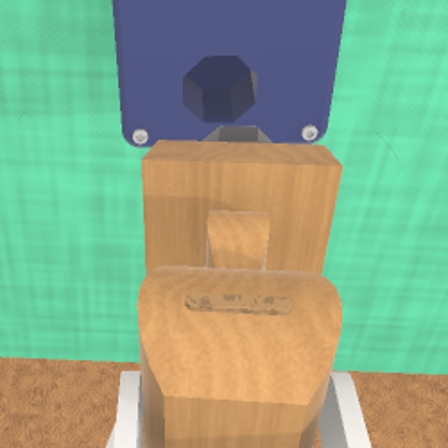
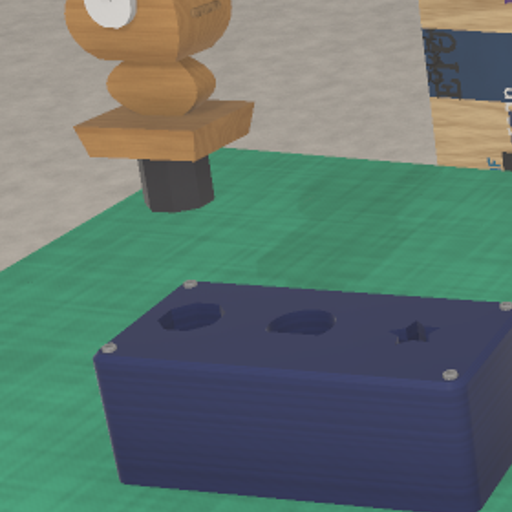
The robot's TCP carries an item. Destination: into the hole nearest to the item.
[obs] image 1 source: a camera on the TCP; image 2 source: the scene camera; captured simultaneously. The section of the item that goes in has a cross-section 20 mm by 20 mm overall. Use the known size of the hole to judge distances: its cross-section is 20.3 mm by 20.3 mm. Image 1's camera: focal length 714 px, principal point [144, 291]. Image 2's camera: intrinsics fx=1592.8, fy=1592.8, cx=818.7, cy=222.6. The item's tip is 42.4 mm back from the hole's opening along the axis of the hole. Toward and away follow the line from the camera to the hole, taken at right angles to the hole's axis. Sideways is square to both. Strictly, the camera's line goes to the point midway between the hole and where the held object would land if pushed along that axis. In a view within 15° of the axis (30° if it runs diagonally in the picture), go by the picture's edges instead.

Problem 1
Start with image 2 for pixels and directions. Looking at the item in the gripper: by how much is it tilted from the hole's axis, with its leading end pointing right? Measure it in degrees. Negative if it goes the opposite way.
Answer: -1.5
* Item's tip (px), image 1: [235, 162]
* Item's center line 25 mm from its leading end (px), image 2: [168, 128]
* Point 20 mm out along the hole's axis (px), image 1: [223, 128]
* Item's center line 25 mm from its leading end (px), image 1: [234, 232]
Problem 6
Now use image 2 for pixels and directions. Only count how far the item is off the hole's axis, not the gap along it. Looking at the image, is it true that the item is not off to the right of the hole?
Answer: No
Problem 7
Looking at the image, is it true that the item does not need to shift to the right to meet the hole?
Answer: Yes
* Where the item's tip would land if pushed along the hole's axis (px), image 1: [226, 74]
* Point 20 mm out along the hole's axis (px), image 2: [181, 262]
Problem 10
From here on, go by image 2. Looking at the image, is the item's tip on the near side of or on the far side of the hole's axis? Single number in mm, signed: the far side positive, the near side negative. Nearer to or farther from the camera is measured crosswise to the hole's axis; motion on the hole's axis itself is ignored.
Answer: -4.1
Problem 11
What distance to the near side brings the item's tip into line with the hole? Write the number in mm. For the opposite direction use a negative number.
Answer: -4.1
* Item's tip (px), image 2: [180, 203]
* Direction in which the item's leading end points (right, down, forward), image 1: [0.10, -0.71, 0.70]
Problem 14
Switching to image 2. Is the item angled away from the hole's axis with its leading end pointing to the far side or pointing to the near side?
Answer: Near side
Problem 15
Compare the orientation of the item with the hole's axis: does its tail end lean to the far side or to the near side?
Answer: Far side
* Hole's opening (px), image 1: [219, 90]
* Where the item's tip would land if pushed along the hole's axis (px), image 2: [202, 319]
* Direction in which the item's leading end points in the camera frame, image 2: [0.02, 0.94, 0.33]
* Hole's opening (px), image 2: [191, 316]
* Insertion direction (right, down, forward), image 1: [0.03, -0.69, 0.72]
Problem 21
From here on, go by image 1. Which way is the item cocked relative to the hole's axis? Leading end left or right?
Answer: Right
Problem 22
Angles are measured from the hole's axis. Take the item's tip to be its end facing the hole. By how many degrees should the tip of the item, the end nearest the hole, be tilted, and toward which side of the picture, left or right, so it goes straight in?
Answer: 4.1° to the left
